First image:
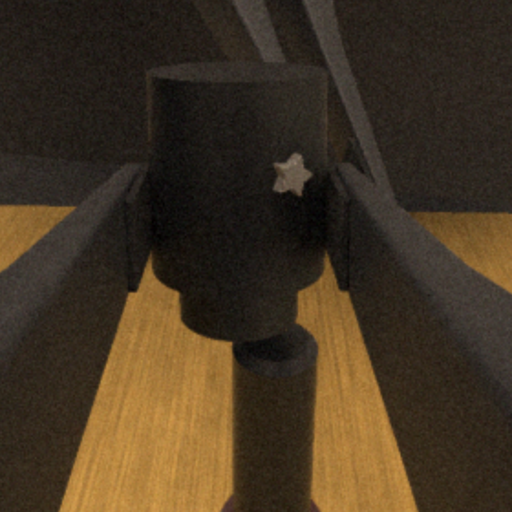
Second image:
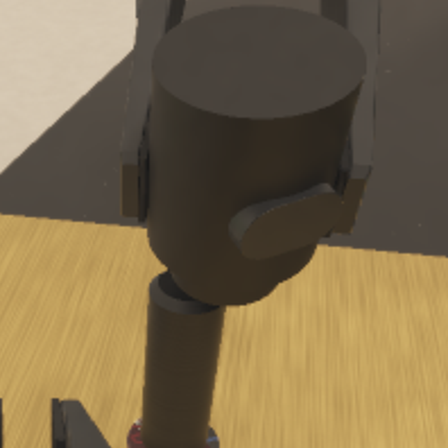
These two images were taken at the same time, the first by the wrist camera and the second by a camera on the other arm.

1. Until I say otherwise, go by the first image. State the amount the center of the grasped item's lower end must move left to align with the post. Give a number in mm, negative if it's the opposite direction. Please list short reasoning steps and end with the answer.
Leading end at (238, 313), post at (275, 338)
Gap along the axis ≈ 5.6 mm
Pushed straight on, it lands at (238, 336)
Its miss has a component of 36.3 px left
Scale that way ≈ 5.01 px/mm
Offset = 36.3 / 5.01 = 7.2 mm
So: -7.2

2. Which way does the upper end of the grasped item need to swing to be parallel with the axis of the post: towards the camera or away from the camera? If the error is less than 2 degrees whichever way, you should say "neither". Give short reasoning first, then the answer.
If it were straight, the grasped item would be seen about 53° from end-on
It's seen about 64° from end-on
Its upper end leans 64 - 53 = 11° away from the camera, so its leading end points towards the camera
So: towards

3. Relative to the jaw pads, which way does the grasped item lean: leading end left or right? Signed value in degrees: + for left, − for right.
0
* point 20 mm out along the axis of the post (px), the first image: (276, 251)
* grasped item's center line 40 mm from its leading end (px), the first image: (237, 113)
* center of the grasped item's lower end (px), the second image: (225, 266)
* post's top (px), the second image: (188, 283)
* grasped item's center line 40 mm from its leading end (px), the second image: (249, 101)
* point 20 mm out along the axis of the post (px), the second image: (196, 202)
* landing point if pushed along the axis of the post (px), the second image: (222, 287)
